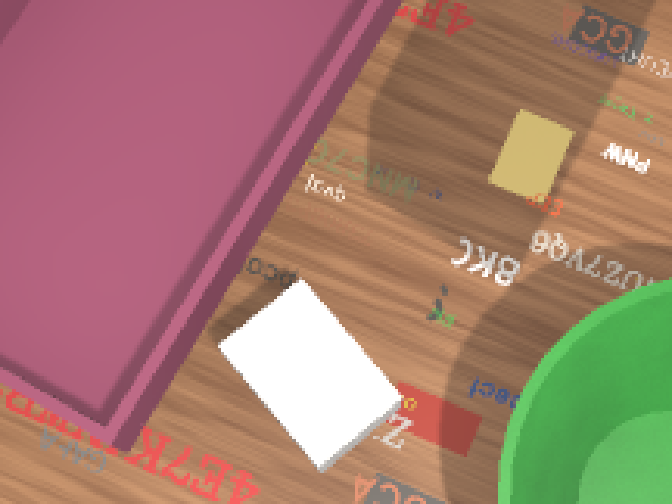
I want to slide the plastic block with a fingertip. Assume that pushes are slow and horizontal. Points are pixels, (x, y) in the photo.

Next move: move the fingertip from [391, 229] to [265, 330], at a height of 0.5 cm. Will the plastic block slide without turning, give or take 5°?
No
